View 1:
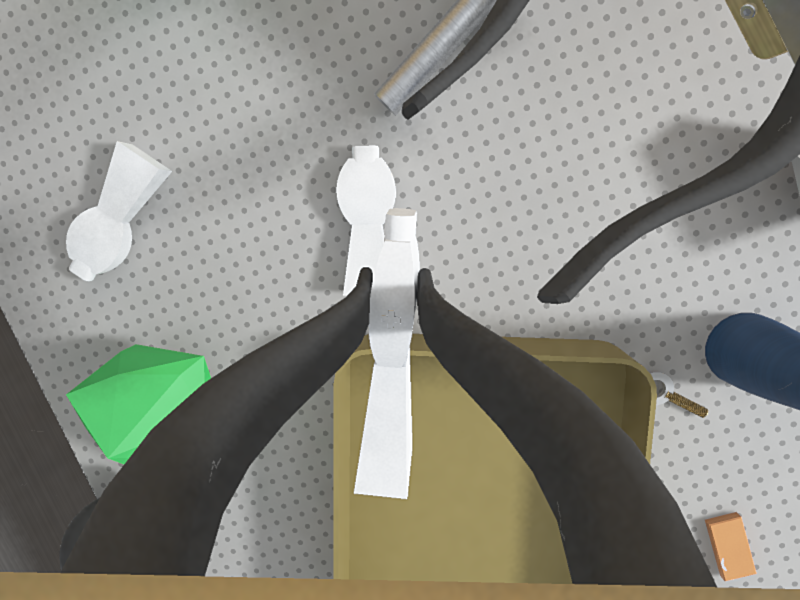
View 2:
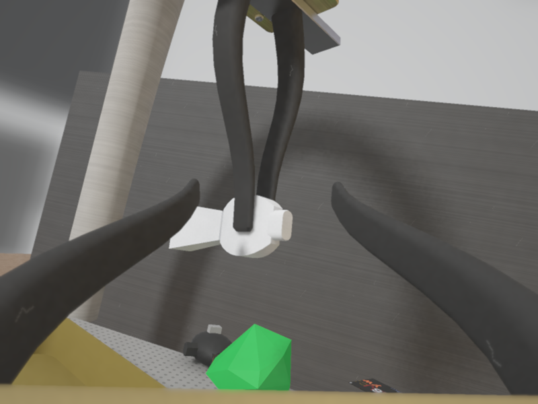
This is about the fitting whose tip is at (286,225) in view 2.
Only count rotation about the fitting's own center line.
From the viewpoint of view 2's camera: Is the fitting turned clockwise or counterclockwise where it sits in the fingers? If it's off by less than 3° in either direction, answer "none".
clockwise
